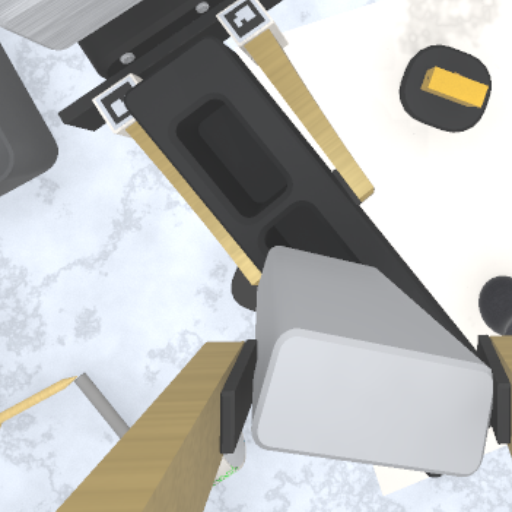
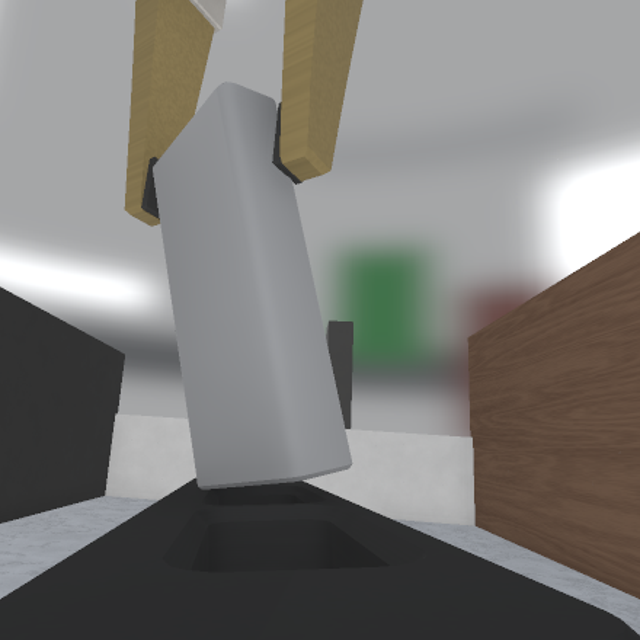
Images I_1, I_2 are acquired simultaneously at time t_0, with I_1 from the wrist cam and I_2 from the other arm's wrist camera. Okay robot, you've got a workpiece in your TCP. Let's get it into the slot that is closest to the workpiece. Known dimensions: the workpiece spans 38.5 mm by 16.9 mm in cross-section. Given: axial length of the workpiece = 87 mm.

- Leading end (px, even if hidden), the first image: [320, 282]
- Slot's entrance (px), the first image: [319, 266]
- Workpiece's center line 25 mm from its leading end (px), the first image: [330, 302]
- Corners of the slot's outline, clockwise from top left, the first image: [258, 238], [303, 201], [378, 293], [334, 332]
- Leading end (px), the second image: [269, 479]
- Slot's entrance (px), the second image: [259, 493]
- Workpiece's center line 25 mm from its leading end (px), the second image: [250, 369]
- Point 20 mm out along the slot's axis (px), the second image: [257, 399]
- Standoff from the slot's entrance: 2.5 mm
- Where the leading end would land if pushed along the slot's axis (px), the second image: [269, 491]
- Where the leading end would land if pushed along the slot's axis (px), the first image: [320, 280]

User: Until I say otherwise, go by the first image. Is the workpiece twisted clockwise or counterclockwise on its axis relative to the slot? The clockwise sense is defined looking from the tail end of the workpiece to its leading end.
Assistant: Counterclockwise

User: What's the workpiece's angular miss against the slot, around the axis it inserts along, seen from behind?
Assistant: 35 degrees counterclockwise

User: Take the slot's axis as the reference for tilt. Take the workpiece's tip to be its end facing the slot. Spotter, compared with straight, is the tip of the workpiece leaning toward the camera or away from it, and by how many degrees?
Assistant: Away from the camera, 6°

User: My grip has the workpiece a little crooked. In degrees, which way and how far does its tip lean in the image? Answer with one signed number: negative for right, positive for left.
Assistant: 7°

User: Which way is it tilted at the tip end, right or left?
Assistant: left

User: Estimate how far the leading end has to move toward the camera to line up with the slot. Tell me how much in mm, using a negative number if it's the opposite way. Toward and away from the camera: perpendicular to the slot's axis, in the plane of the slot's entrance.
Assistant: 4.5

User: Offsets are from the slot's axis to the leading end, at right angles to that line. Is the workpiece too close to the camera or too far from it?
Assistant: Too far

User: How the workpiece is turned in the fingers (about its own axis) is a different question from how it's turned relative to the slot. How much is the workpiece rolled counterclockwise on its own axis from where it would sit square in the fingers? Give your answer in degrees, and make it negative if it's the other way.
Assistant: -15
